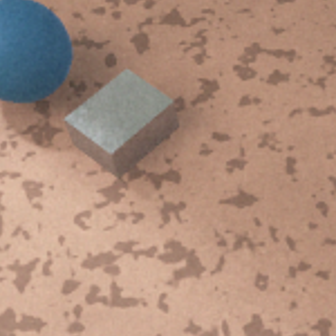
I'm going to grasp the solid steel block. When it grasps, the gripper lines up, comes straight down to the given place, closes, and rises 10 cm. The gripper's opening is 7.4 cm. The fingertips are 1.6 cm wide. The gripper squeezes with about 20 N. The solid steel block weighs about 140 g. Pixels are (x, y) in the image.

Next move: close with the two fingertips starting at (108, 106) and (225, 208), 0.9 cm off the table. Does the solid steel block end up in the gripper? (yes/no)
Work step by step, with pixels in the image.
Way in: a finger hits the solid steel block at (117, 83).
Answer: no
